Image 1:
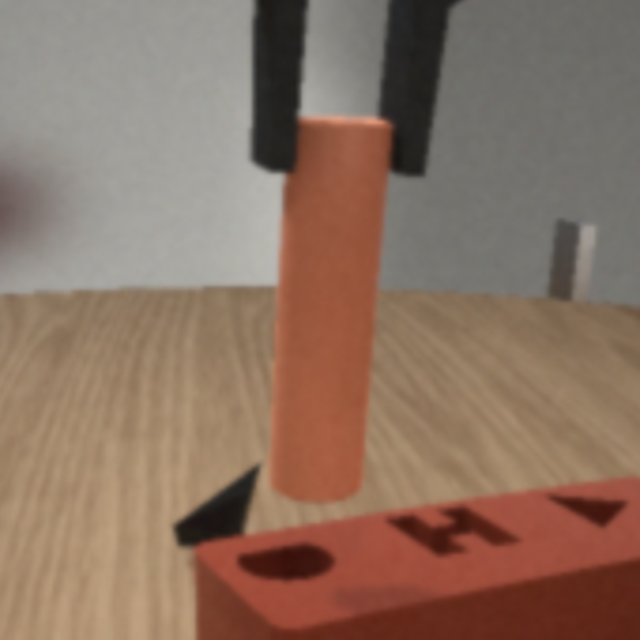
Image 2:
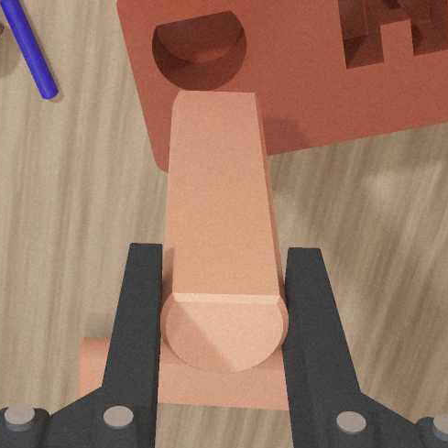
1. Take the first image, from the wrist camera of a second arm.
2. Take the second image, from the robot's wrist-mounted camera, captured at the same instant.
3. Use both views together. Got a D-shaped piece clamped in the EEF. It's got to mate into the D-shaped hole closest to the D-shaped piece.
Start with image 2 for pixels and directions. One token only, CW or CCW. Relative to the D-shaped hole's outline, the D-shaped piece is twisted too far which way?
CW
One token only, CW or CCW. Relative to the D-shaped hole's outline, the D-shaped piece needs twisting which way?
CCW
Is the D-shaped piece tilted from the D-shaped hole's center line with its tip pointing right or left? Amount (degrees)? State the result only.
0 degrees
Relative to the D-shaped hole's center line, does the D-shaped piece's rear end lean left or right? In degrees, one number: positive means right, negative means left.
0
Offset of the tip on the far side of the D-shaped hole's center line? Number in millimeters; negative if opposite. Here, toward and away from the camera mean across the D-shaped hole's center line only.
+11.6
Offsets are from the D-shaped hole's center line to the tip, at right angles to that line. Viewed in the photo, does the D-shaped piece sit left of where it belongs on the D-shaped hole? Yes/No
No
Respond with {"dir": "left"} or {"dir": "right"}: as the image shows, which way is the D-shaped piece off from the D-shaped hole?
{"dir": "right"}
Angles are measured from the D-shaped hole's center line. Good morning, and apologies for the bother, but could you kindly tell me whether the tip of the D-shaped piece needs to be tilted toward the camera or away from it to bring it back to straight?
Away
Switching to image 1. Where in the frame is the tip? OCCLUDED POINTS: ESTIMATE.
(315, 485)
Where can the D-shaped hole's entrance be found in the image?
(285, 559)
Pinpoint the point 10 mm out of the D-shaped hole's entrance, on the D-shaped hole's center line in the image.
(286, 528)
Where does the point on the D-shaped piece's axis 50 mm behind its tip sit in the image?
(326, 313)
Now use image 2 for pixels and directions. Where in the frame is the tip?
(216, 113)
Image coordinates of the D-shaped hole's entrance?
(199, 46)
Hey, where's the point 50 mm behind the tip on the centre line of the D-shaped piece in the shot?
(219, 198)
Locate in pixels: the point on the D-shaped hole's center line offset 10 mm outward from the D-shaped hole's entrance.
(199, 56)
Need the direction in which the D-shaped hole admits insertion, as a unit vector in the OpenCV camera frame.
[-0.01, -0.49, 0.87]
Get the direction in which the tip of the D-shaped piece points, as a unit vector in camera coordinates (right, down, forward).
[-0.01, -0.54, 0.84]
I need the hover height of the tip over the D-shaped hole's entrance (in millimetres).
27.3 mm
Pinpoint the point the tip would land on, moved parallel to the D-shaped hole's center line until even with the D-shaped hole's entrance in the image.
(214, 81)
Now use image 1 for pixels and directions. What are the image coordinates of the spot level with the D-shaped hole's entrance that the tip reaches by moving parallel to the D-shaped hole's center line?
(311, 573)
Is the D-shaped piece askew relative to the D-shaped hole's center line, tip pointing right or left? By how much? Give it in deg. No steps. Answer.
Left, 1 degree
